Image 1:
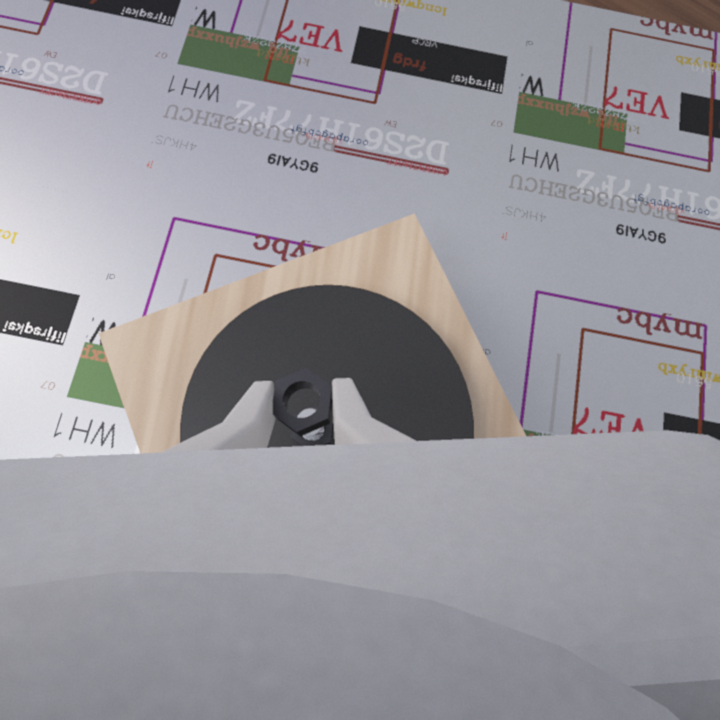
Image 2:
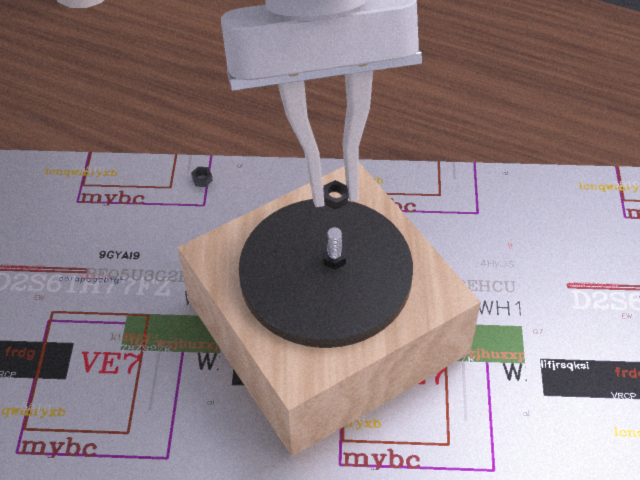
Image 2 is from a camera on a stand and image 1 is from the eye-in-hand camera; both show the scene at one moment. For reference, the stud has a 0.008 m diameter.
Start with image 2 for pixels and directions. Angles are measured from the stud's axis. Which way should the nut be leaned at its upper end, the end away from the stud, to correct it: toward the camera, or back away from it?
Back away from it

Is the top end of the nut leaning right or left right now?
Right
